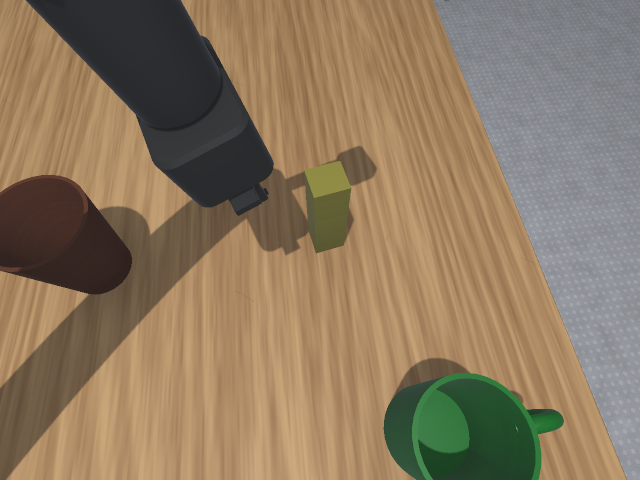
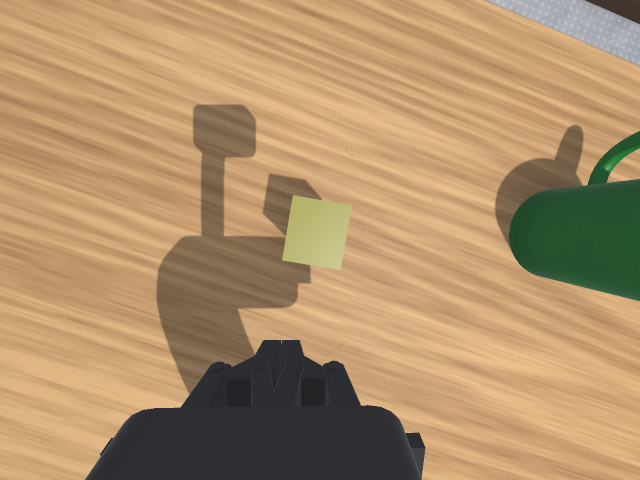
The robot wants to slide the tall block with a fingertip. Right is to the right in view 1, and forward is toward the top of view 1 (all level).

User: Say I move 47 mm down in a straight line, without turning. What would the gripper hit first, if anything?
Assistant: Nothing
